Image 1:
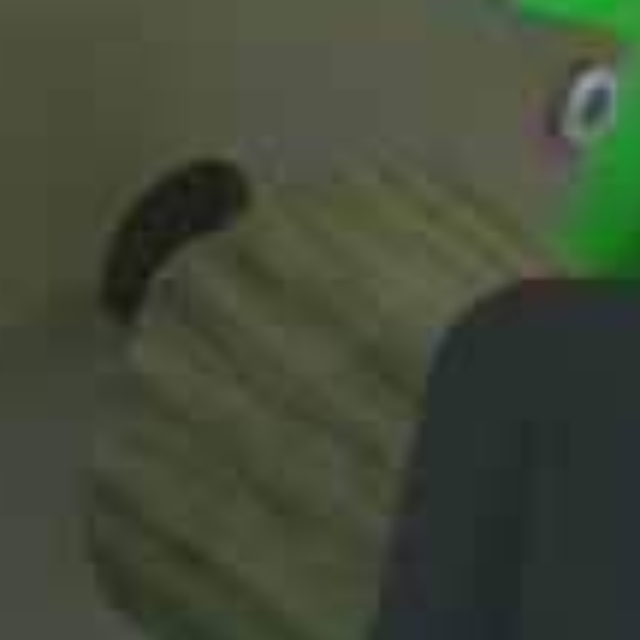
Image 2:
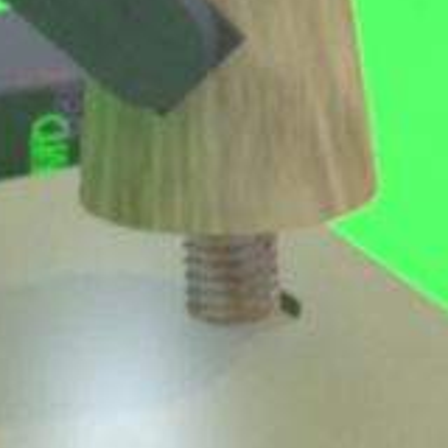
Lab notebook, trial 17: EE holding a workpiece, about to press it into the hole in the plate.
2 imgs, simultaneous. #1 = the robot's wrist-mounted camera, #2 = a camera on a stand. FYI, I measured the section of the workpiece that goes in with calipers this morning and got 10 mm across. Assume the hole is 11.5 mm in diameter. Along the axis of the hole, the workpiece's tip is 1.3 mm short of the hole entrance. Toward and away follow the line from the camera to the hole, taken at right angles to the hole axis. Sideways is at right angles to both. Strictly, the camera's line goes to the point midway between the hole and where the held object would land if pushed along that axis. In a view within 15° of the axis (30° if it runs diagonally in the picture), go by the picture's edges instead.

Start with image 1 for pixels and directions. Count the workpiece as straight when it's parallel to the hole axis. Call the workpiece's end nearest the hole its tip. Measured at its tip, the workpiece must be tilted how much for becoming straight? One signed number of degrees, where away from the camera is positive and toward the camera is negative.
-8°
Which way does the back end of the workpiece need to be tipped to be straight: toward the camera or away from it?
The back end needs to be tipped away from the camera.
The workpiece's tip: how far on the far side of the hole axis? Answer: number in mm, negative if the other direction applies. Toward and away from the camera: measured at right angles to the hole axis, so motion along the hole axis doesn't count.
3.3
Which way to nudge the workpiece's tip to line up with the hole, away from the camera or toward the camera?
Toward
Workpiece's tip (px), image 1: (202, 301)
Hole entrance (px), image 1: (180, 246)
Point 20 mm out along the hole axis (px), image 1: (418, 409)
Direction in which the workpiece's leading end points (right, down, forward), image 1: [-0.68, -0.31, 0.66]
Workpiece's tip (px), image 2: (233, 309)
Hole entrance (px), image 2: (246, 306)
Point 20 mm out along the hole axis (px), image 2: (252, 130)
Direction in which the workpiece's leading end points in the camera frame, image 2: [0.07, 0.96, 0.25]
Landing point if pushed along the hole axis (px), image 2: (232, 321)
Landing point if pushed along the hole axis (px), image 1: (188, 292)
